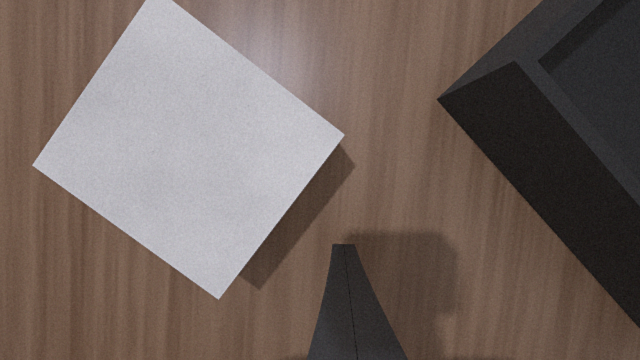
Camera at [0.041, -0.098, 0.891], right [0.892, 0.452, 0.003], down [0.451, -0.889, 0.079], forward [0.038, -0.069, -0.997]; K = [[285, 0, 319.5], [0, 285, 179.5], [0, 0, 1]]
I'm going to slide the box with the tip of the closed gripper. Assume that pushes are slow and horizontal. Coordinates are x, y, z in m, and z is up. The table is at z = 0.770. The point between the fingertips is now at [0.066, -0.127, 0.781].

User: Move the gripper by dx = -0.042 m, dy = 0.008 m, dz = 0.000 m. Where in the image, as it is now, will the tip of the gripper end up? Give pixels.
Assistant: [254, 185]

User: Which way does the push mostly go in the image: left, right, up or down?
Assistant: left

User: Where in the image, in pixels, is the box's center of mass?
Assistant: [208, 151]

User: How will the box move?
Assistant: It slides along with almost no turn.
